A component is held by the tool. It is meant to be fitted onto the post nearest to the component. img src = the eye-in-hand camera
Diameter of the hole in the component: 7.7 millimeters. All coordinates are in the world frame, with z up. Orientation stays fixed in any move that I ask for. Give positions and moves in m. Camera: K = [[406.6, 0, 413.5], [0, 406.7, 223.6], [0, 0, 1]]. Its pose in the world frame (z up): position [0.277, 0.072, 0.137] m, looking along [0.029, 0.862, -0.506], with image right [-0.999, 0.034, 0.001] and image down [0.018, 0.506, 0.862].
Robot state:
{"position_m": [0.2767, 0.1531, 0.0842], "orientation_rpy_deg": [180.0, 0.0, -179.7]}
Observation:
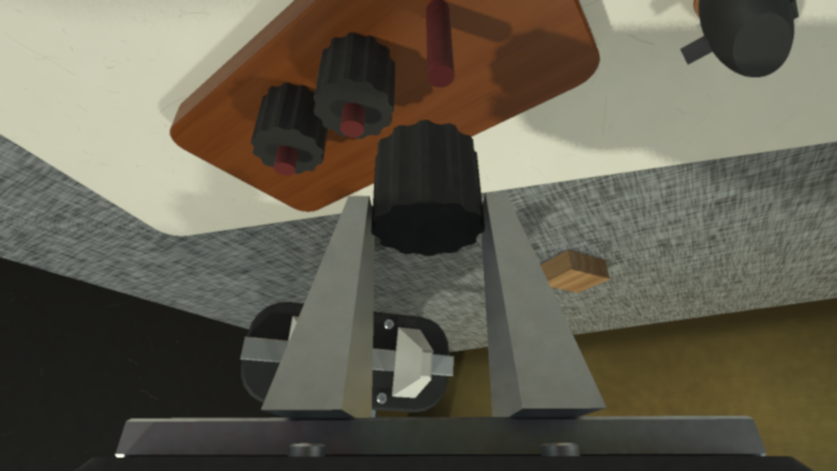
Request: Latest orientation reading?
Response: [180.0, 0.0, -179.7]
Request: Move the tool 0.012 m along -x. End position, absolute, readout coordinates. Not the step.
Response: [0.2647, 0.1531, 0.0842]
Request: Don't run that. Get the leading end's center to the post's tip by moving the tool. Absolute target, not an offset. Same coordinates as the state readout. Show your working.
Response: Now at [0.2767, 0.1531, 0.0842]
Move by [-0.0045, -0.0062, -0.0227]
x: 0.2767 - 0.0045 = 0.2722
y: 0.1531 - 0.0062 = 0.1469
z: 0.0842 - 0.0227 = 0.0615
Answer: [0.2722, 0.1469, 0.0615]
